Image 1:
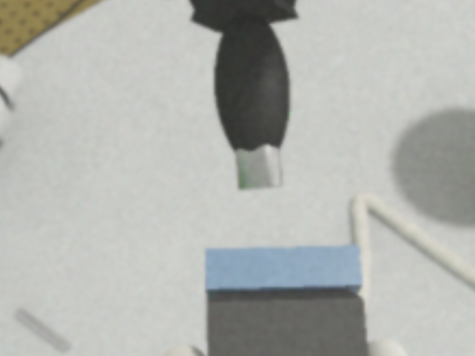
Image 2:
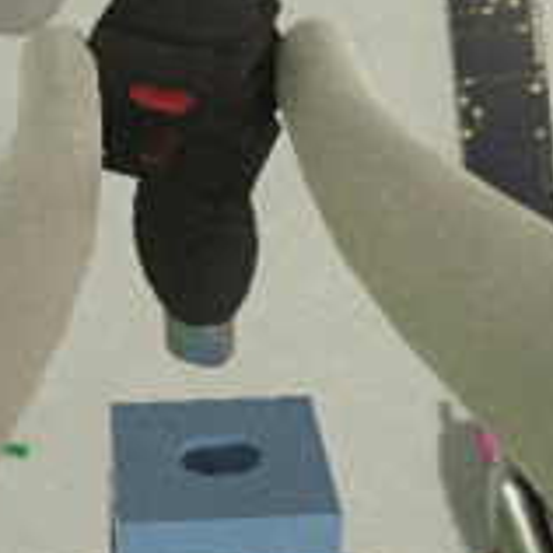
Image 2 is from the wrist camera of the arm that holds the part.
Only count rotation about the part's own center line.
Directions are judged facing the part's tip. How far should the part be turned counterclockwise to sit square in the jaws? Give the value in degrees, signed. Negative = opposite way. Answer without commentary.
-26
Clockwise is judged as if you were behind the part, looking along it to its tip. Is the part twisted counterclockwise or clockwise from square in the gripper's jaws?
Clockwise
